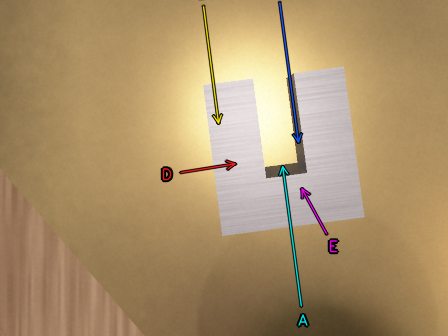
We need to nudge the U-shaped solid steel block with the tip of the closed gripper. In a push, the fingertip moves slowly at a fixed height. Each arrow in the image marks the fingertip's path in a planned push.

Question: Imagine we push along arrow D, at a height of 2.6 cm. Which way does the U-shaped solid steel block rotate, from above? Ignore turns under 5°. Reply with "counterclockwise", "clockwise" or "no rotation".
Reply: no rotation
